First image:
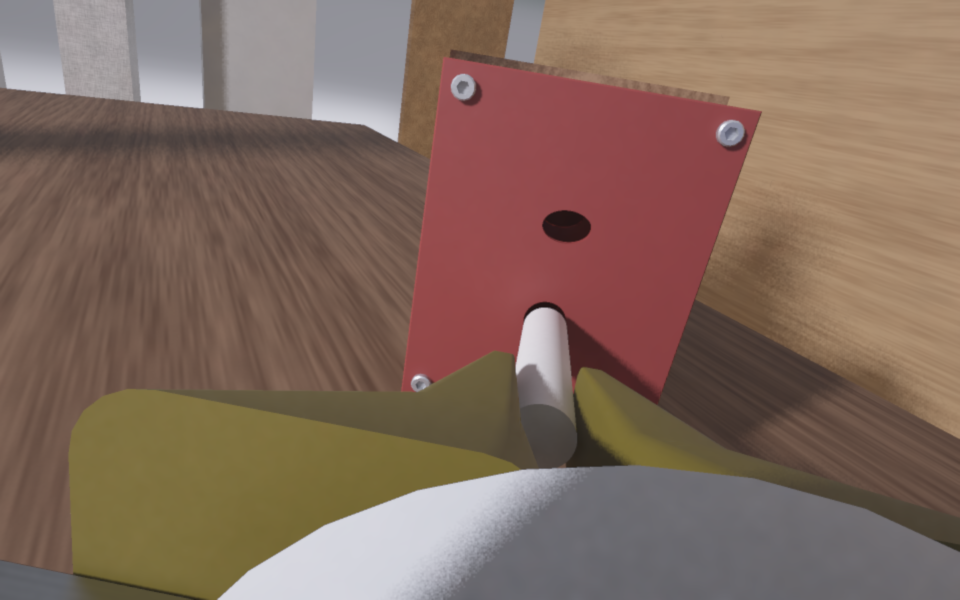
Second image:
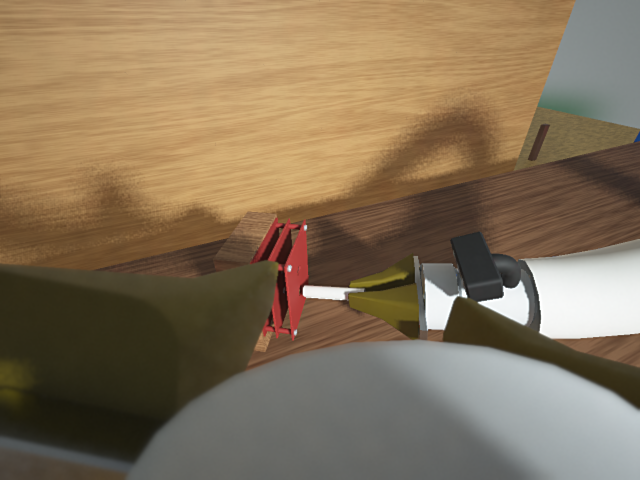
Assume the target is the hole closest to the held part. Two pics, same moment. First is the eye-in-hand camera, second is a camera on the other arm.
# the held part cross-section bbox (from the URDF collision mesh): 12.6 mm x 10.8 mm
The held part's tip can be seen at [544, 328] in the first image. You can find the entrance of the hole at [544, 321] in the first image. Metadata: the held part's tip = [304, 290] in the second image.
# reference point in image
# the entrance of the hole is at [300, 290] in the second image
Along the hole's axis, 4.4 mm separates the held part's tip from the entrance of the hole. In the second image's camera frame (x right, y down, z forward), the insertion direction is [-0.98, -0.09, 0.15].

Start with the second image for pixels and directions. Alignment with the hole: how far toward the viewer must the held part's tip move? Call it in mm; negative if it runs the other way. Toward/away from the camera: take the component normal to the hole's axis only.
0
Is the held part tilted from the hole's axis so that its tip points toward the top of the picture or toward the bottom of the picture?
Down
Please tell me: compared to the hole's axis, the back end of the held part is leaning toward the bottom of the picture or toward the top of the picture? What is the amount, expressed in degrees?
Up, 3 deg
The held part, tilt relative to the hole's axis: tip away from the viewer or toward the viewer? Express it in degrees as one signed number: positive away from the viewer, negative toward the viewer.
+10
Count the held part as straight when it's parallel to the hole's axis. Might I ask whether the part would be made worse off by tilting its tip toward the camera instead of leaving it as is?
No
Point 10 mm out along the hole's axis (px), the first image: [546, 338]
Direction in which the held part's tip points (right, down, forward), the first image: [0.15, -0.22, 0.96]
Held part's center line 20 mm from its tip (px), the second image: [324, 292]
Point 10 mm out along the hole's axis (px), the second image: [310, 291]
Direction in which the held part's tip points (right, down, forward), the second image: [-0.95, -0.01, 0.30]
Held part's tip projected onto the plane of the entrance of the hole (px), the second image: [300, 290]
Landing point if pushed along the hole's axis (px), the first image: [544, 321]
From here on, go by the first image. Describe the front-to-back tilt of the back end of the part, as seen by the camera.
Leaning toward the camera
